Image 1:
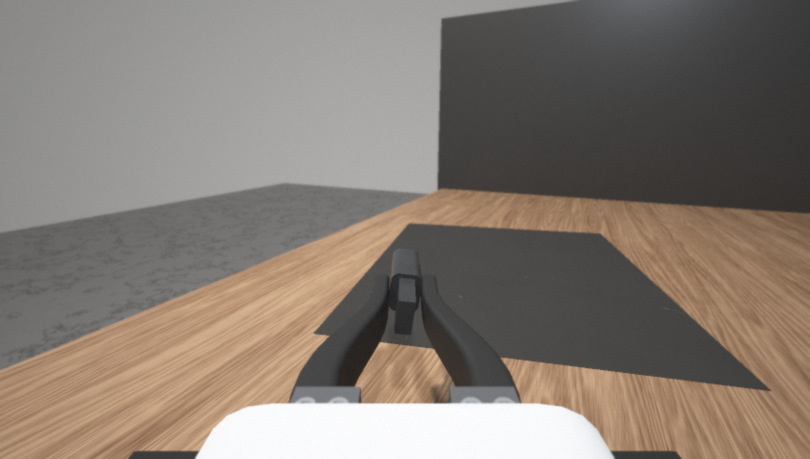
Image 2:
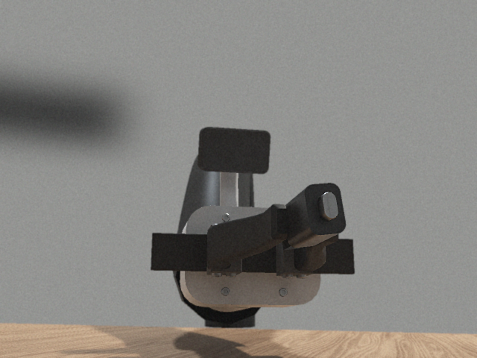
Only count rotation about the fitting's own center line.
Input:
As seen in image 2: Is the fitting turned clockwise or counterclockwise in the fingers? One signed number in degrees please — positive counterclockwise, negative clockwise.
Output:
7
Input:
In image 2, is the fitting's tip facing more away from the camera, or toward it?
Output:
toward
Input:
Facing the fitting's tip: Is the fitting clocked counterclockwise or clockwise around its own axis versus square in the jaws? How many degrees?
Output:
7 degrees counterclockwise
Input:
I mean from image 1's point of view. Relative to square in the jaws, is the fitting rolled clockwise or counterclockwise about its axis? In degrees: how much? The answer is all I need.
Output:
7 degrees clockwise
